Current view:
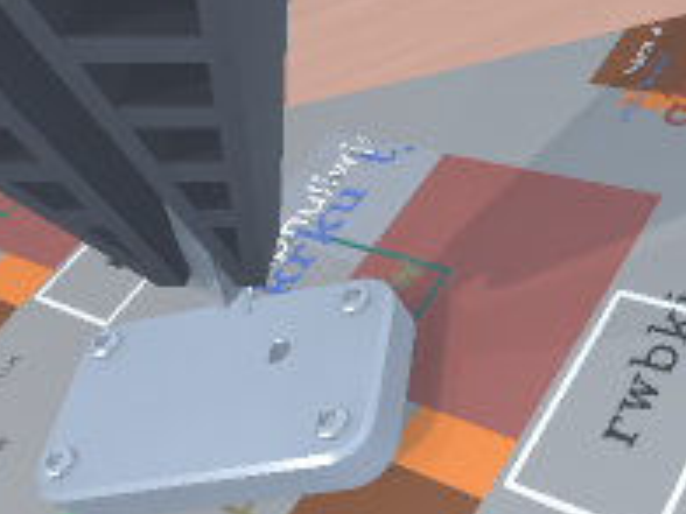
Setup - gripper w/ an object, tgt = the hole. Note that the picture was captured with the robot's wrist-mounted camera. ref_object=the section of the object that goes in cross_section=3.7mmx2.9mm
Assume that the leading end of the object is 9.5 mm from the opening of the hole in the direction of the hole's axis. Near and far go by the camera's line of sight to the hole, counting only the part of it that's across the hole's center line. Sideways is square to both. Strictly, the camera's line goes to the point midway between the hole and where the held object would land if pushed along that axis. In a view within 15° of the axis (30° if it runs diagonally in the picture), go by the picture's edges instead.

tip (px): (236, 311)
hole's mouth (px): (276, 350)
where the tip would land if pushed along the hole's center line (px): (276, 351)
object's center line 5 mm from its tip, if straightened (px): (214, 288)

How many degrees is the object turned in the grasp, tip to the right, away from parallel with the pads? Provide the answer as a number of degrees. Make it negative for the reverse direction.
-7

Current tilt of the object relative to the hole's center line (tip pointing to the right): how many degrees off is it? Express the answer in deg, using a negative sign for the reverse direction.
-20

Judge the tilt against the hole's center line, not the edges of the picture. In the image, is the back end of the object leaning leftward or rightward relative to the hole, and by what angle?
Rightward, 20°

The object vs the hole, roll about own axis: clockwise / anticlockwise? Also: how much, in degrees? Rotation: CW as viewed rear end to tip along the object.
Can't tell exactly from this view: somewhere between 48 degrees clockwise and 1 degree clockwise. I'd look again from closer, or from another side.

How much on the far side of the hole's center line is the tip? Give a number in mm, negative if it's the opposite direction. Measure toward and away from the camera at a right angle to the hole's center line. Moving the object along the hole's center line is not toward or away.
0.0
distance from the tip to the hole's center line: 0.1 mm
